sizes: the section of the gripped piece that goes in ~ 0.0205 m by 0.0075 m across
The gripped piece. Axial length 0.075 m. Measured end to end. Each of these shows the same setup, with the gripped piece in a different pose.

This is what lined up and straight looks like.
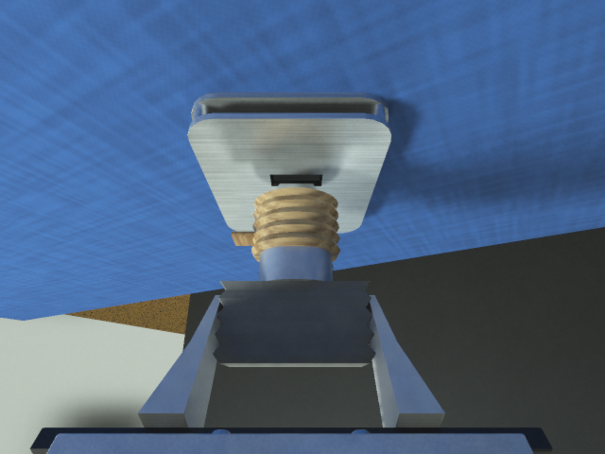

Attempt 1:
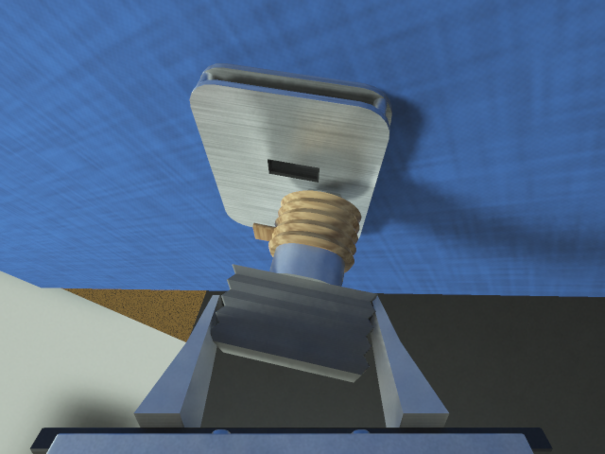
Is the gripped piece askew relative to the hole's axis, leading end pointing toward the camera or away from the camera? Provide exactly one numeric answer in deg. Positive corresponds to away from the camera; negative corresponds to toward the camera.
0.0

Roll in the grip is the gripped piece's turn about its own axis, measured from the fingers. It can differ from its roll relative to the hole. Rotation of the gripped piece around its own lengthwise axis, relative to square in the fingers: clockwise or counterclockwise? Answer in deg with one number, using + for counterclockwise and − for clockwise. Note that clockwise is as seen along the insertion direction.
-0.6

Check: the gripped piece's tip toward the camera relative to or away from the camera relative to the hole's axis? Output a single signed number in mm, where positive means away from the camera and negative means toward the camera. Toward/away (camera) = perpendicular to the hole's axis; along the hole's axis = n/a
7.6
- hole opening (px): [293, 170]
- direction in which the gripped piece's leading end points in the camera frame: [0.21, -0.84, 0.49]

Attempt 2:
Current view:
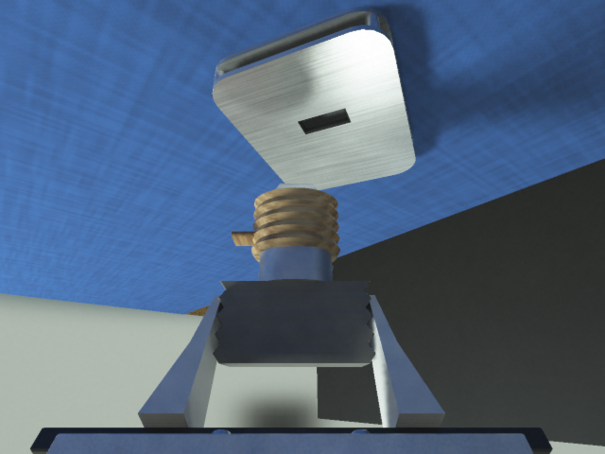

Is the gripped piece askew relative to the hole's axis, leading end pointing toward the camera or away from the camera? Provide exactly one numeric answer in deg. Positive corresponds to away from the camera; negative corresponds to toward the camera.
0.7

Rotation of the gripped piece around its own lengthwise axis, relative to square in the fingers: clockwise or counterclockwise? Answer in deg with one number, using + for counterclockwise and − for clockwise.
0.0

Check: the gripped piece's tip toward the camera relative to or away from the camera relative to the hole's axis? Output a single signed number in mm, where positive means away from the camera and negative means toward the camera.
5.4
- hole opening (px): [324, 121]
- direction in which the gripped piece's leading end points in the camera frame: [0.00, -0.91, 0.42]

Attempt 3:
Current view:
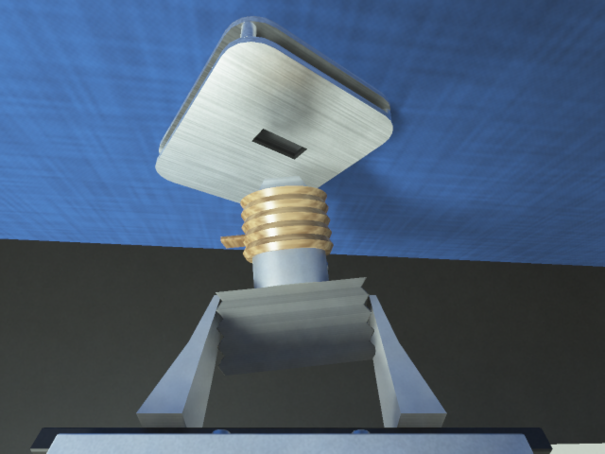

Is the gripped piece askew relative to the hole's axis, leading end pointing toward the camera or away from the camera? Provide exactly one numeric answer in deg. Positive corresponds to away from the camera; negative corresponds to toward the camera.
-7.2

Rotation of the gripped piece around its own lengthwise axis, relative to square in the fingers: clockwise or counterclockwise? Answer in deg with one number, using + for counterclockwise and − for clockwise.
-0.4

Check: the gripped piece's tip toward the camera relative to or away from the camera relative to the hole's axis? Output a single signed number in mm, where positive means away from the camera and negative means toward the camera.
1.8
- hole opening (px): [279, 145]
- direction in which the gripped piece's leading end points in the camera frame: [-0.10, -0.95, 0.29]

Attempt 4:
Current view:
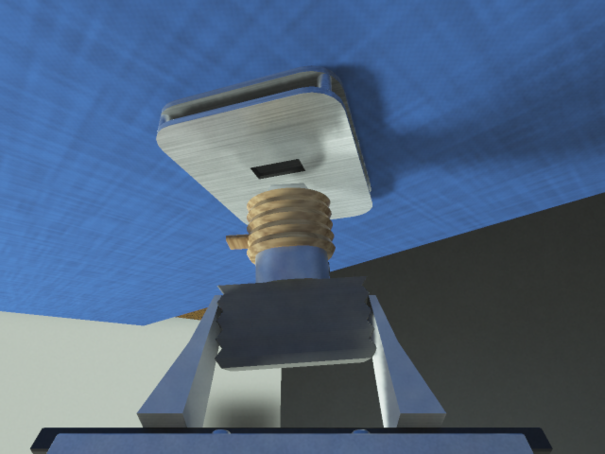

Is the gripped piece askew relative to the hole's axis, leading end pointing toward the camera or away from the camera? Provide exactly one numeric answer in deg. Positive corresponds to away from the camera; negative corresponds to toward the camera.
1.2

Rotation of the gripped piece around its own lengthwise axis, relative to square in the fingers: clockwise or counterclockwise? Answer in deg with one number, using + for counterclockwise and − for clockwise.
0.0

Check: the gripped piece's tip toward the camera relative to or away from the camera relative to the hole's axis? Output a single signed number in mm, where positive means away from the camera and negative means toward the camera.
1.9
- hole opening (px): [277, 169]
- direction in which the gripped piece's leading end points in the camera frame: [-0.06, -0.90, 0.42]

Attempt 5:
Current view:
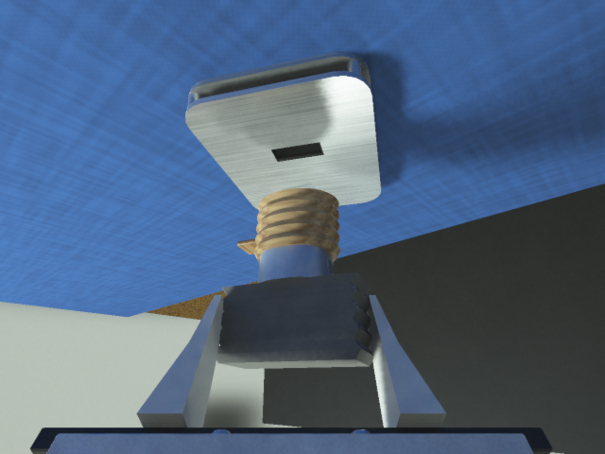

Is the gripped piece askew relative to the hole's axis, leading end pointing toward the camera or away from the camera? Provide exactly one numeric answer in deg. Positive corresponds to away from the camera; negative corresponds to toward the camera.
3.4

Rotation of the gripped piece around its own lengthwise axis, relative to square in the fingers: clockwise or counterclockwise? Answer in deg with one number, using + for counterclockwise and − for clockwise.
22.6

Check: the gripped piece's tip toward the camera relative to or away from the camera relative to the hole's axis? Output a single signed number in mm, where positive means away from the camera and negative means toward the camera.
2.0
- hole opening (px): [297, 152]
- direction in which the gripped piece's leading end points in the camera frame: [0.02, -0.89, 0.46]

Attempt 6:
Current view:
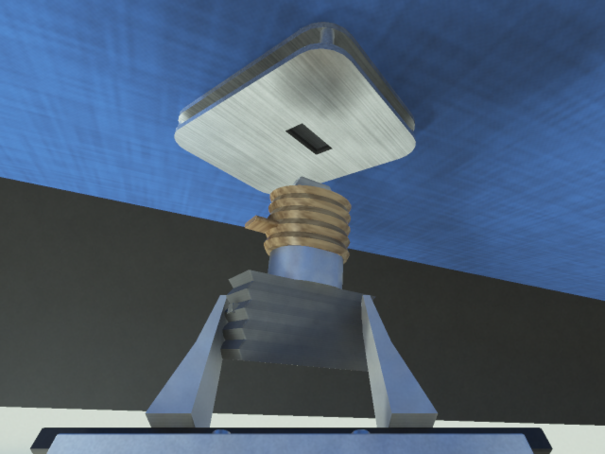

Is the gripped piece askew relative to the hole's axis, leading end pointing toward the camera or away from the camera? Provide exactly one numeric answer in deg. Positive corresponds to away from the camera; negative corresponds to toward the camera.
0.3

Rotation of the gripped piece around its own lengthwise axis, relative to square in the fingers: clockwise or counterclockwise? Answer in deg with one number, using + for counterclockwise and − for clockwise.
-30.2

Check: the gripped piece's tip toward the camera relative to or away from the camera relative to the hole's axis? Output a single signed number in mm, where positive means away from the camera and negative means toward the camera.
-1.2
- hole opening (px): [309, 140]
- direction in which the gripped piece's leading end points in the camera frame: [0.08, -0.93, 0.36]

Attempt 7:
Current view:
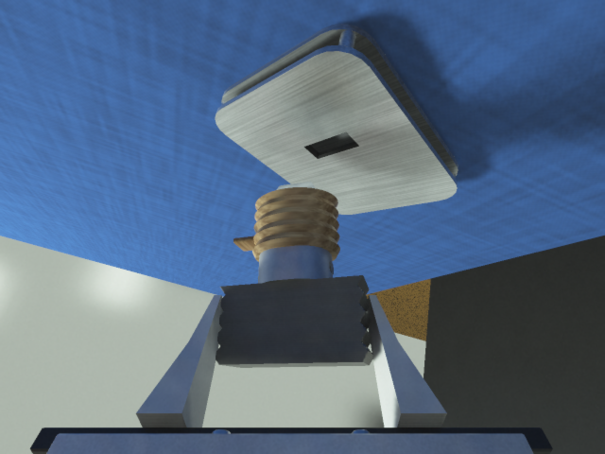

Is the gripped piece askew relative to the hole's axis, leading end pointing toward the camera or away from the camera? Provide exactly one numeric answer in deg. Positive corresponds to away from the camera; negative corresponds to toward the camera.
3.4

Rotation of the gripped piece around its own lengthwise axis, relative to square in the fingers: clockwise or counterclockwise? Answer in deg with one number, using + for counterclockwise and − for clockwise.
15.5

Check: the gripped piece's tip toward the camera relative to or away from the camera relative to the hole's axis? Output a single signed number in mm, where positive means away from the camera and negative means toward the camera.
11.8
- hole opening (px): [330, 146]
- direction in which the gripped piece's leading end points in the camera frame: [0.00, -0.91, 0.42]
